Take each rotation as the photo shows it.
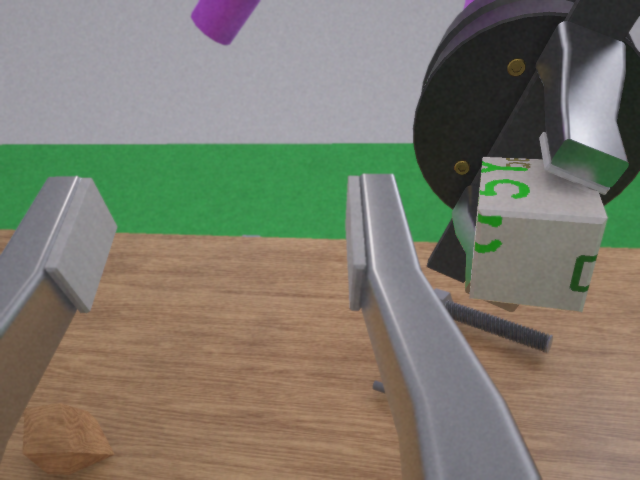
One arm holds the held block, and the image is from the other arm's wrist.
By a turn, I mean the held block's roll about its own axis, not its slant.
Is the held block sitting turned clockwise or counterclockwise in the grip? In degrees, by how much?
Counterclockwise, 22 deg
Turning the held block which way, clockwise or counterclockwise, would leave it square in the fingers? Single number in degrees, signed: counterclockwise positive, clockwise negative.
-22
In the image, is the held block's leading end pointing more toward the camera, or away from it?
Toward
